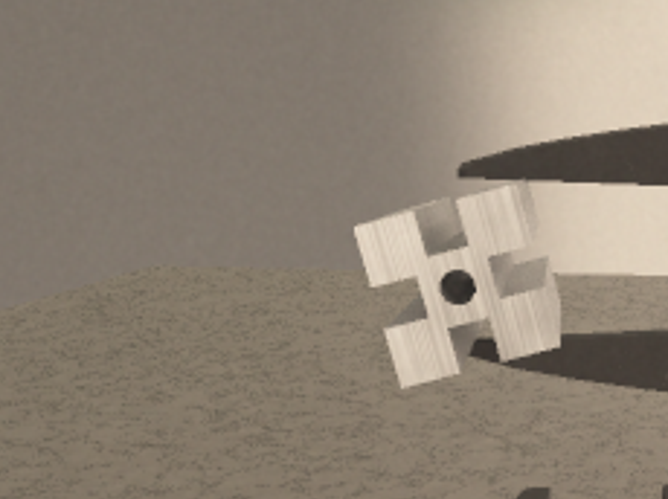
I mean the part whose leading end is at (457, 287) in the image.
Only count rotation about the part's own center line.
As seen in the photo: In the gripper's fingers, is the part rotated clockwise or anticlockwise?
Anticlockwise
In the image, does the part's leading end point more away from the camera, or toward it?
Toward
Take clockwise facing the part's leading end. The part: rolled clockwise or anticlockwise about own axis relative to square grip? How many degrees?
Anticlockwise, 17 deg
